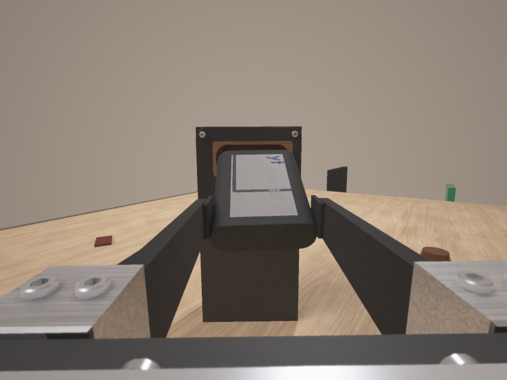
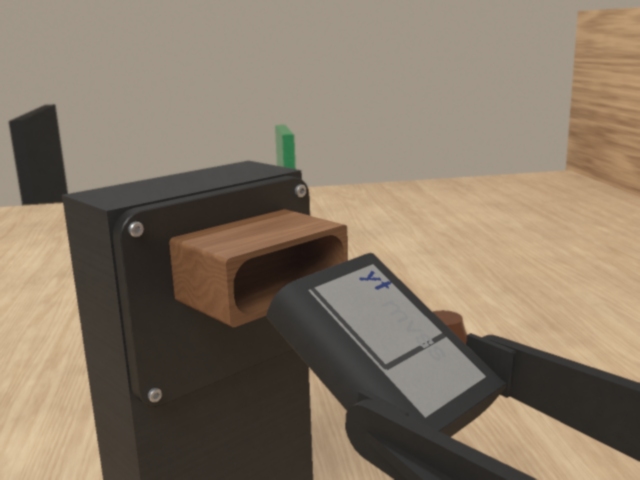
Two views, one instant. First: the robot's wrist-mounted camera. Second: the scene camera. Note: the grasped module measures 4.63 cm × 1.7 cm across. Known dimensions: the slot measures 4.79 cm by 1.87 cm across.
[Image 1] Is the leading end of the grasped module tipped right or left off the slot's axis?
left
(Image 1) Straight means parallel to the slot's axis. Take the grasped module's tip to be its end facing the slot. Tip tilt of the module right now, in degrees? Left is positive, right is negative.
+2°
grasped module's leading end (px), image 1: [256, 162]
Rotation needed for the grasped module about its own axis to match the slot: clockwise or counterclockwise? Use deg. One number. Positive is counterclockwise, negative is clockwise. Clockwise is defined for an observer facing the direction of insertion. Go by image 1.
0
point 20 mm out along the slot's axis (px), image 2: [334, 287]
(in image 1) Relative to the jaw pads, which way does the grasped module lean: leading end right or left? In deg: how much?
2° left
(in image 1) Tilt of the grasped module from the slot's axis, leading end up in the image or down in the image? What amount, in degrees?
31° up
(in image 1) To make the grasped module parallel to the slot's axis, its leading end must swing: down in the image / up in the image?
down
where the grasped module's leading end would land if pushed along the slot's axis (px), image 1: [256, 161]
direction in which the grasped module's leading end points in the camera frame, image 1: [-0.05, -0.63, 0.78]
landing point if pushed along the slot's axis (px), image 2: [297, 275]
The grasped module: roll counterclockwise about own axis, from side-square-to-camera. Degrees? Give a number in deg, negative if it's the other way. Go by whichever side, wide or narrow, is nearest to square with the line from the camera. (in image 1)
-6
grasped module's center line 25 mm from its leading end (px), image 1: [259, 187]
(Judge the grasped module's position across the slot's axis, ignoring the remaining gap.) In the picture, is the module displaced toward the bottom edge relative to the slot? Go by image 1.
Yes
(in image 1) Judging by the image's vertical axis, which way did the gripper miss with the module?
Down
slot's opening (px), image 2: [292, 273]
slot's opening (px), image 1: [252, 158]
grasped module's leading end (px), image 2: [322, 284]
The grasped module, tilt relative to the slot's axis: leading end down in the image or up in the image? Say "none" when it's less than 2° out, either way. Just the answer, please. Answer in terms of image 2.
up
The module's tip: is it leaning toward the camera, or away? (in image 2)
toward
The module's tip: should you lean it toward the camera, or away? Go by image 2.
away
